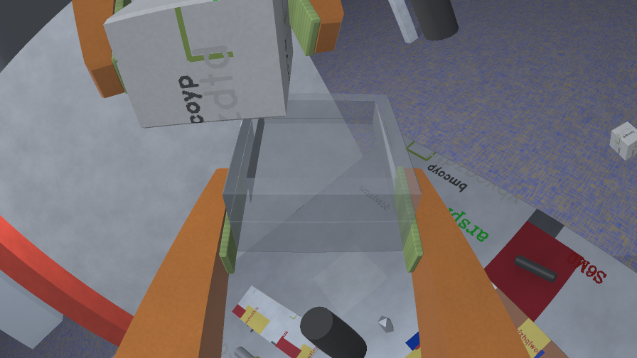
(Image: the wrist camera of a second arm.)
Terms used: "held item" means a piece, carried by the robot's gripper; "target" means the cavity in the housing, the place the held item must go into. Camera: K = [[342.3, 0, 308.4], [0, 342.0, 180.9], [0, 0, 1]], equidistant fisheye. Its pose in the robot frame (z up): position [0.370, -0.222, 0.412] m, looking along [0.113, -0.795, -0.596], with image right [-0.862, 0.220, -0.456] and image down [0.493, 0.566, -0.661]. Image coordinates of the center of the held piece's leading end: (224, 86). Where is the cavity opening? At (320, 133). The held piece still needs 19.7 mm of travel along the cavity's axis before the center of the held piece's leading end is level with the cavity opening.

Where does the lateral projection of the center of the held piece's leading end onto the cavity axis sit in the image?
(322, 68)

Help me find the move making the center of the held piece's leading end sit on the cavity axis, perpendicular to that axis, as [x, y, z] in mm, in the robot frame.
[-21.8, -3.3, -10.1]

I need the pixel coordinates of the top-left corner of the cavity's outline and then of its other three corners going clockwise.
(262, 100), (375, 101), (397, 178), (246, 177)

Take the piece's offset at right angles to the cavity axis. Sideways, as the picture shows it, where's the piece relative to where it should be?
Too far left

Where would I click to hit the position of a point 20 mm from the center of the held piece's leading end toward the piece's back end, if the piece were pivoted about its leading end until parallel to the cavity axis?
(213, 2)

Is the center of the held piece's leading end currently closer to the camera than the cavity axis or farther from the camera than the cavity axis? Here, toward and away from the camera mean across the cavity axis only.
Closer

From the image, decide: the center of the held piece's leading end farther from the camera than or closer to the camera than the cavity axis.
Closer

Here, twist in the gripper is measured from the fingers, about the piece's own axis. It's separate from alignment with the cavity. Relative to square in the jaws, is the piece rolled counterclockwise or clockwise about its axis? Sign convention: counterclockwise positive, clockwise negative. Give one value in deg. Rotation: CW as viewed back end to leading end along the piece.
-21.3

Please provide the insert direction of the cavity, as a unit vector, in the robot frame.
[0.44, -0.14, -0.89]

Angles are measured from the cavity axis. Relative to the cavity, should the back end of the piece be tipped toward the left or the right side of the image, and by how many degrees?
Toward the right side, 3.5 degrees

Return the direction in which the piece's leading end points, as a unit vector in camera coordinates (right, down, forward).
[0.06, 0.71, 0.70]

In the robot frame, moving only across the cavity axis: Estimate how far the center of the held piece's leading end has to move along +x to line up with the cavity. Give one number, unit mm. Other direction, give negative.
-21.8

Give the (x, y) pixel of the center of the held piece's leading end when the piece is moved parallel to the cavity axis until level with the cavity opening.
(235, 152)

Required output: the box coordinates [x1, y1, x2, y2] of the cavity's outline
[246, 100, 397, 178]

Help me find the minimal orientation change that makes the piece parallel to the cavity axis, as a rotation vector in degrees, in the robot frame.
[0, -4, 1]

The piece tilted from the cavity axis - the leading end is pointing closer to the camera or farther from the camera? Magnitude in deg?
Farther, 0.7°

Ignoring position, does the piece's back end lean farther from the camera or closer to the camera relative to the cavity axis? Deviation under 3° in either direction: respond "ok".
ok

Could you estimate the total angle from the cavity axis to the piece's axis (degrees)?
3.6°
